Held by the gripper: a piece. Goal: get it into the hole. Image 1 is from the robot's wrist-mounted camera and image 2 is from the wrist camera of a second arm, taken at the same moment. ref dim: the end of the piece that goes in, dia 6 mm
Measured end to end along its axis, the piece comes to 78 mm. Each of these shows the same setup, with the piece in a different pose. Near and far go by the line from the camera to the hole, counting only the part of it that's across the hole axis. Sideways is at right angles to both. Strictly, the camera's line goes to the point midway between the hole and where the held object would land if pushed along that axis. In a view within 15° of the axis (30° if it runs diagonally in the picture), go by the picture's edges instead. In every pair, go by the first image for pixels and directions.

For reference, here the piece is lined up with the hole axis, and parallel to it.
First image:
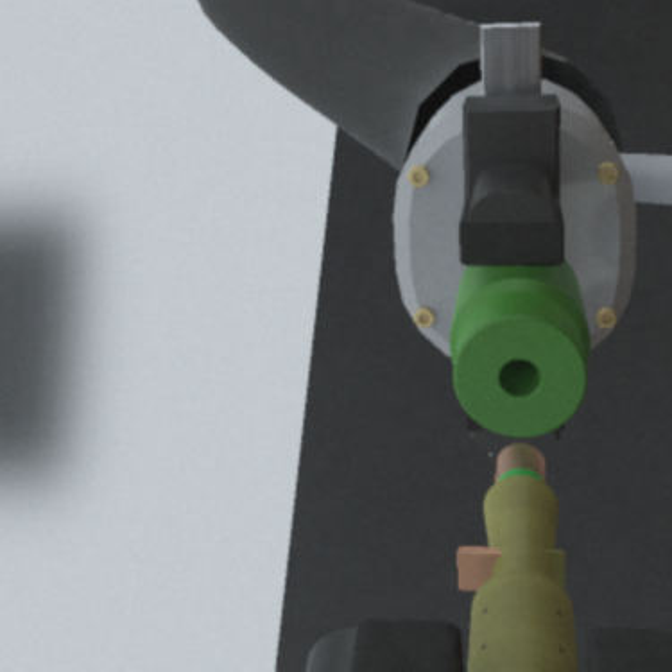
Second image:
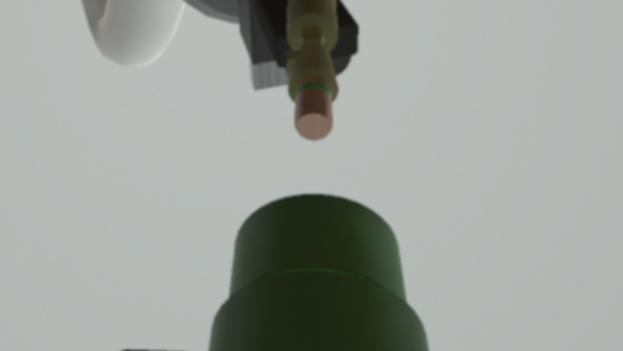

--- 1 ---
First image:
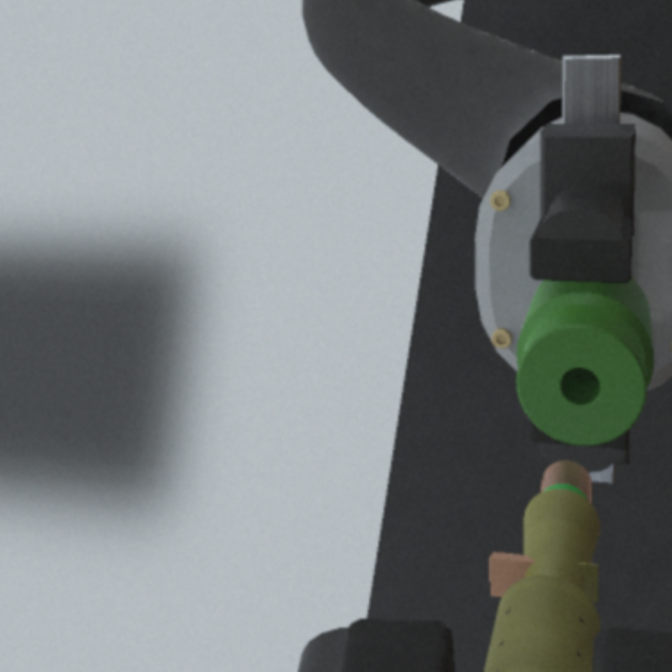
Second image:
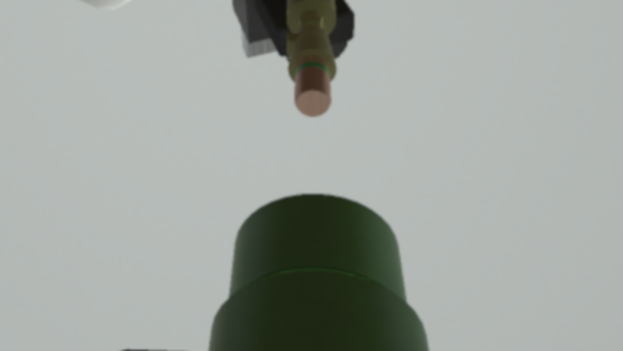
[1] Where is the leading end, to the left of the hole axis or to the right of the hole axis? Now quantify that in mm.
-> 0.0 mm
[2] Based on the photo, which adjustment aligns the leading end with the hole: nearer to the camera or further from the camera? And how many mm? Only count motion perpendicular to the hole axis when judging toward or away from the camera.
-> nearer, 0.1 mm

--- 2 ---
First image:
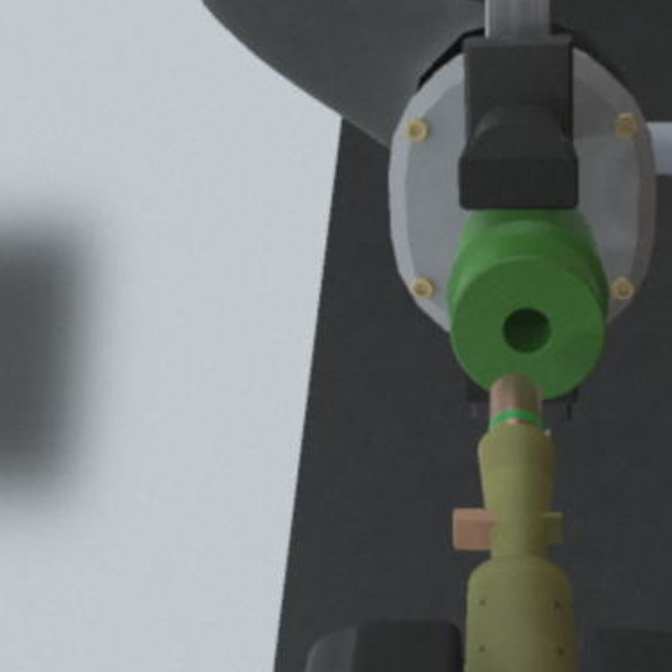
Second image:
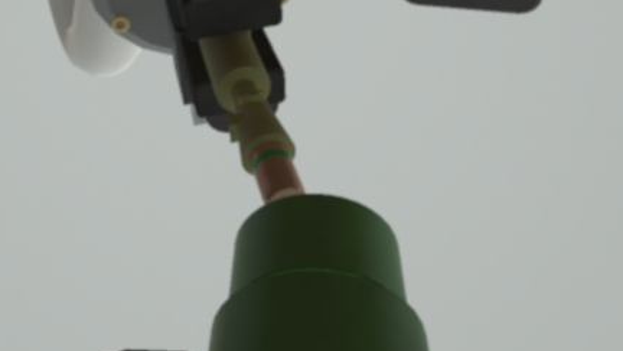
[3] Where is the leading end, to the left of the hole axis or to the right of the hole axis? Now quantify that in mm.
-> left, 1.4 mm
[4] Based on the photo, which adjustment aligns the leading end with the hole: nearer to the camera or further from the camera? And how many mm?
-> nearer, 3.9 mm

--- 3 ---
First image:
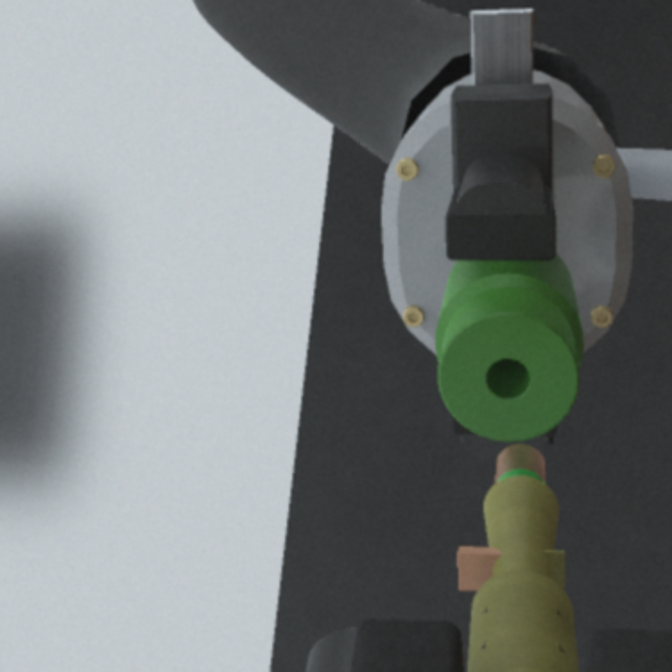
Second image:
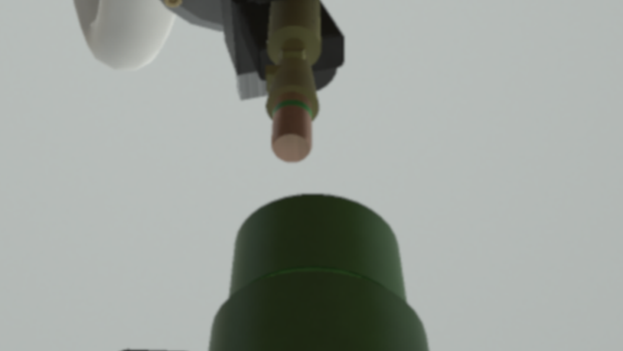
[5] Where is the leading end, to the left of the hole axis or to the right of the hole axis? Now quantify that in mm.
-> right, 1.7 mm
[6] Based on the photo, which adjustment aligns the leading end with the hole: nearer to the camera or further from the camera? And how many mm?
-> nearer, 3.2 mm

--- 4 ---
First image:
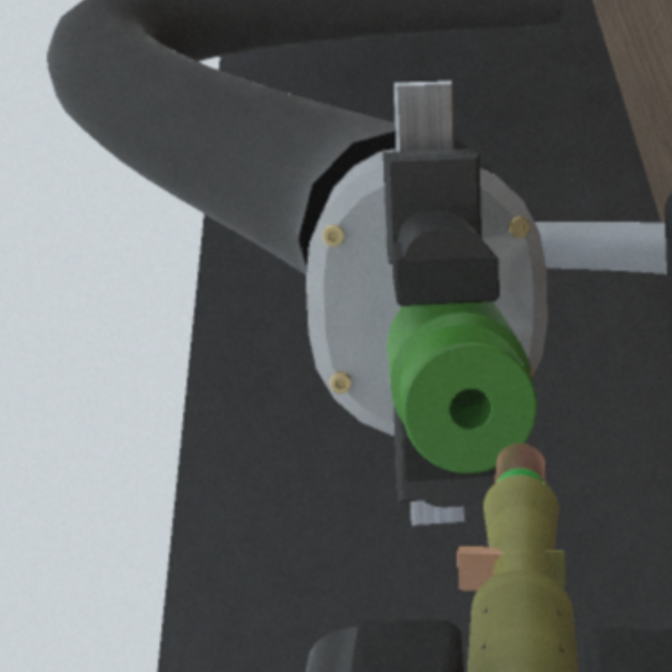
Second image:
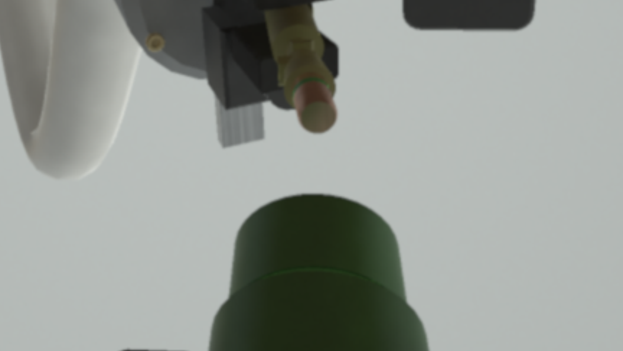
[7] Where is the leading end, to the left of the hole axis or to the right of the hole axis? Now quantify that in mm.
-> right, 3.7 mm
